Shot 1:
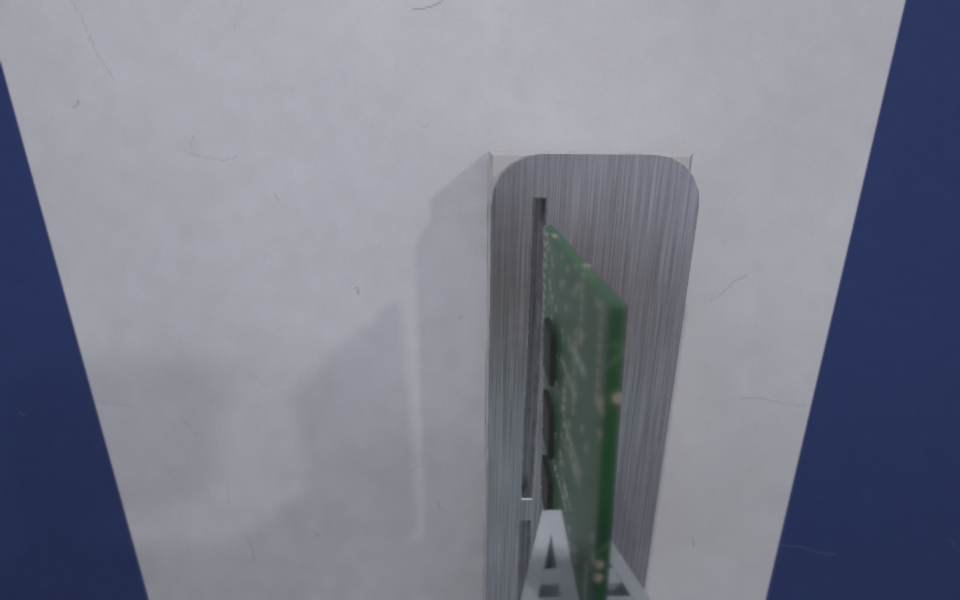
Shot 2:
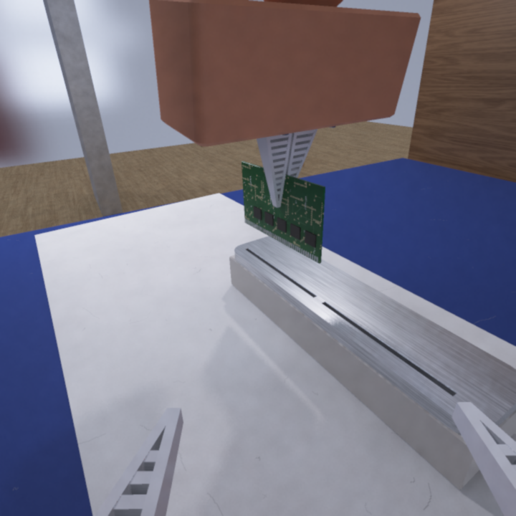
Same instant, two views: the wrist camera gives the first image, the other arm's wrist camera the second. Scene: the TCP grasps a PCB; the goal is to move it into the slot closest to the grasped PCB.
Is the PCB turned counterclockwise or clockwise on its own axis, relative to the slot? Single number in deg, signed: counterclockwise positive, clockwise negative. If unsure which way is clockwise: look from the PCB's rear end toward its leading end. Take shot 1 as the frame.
2
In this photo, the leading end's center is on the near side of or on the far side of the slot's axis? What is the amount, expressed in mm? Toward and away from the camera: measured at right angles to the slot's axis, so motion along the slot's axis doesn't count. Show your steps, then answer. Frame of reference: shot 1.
Shot 1: leading end at [544, 421], slot at [532, 364]
Shot 2: leading end at [278, 240], slot at [276, 269]
Let g be the gap along the axis, d the offset away from shot 1's camera, and s the offset to the right in shot 1
s ≈ -0.3 mm
In shot 1 it looks 12.3 mm out along the axis: 0.44 g + 0.9 d = 12.3
In shot 2 it looks 20.3 mm out along the axis: 0.86 g - 0.33 d + 0.39 s = 20.3
Solving: g = 24.4 mm, d = 1.7 mm
Answer: 1.7 mm to the far side
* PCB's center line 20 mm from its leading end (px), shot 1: [559, 485]
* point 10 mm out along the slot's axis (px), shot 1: [536, 382]
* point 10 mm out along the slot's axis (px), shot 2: [276, 257]
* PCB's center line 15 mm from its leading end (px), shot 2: [278, 220]
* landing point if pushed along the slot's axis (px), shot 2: [278, 270]
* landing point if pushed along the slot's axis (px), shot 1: [532, 370]
